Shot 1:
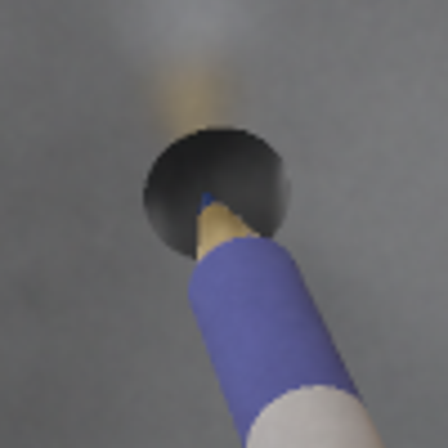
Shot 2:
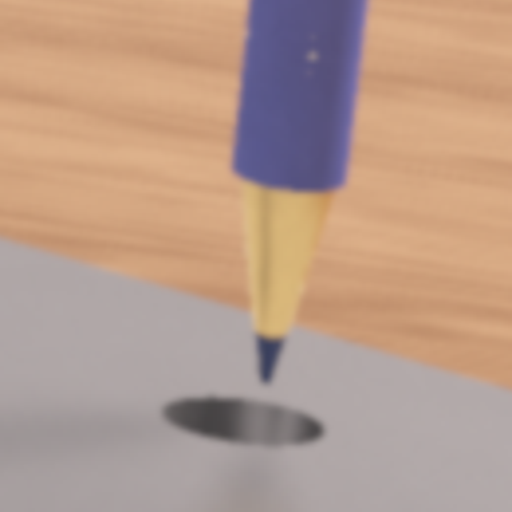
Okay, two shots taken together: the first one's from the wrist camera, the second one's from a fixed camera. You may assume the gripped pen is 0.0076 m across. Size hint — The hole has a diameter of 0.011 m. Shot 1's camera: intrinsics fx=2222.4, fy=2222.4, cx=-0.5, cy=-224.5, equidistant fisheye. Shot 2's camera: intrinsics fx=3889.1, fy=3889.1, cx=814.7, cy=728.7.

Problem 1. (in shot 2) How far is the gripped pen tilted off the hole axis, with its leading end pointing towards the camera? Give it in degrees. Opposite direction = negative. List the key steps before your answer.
Leading end at (265, 381)
20 mm back along its center line: (298, 95)
If it were straight, that would be at (300, 88)
The difference has a component of 5.4 px closer to the camera
At about 3.01 px/mm, that's 5.4 / 3.01 = 1.8 mm
Its tail end leans asin(1.8 / 20) = 5° that way, so its leading end points farther from the camera
Answer: -5
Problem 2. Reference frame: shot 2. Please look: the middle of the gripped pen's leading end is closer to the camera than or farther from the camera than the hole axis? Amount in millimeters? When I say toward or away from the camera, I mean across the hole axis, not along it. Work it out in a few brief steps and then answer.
Shot 2: leading end at (265, 381), hole at (243, 421)
Shot 1: leading end at (206, 197), hole at (217, 195)
Let g be the gap along the axis, d the offset away from shot 2's camera, and s the offset to the right in shot 2
s ≈ 1.1 mm
In shot 2 it looks 2.8 mm out along the axis: 0.96 g + 0.28 d = 2.8
In shot 1 it looks -0.8 mm across the axis (right is positive): -0.98 d + 0.18 s = -0.8
Solving: g = 2.6 mm, d = 1.0 mm
Answer: Farther, 1.0 mm
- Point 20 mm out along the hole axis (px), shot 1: (245, 320)
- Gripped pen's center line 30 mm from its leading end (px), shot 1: (292, 399)
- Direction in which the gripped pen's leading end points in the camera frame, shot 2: [-0.16, 0.90, 0.41]
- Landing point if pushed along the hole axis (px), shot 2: (261, 418)
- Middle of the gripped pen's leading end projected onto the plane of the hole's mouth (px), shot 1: (203, 182)
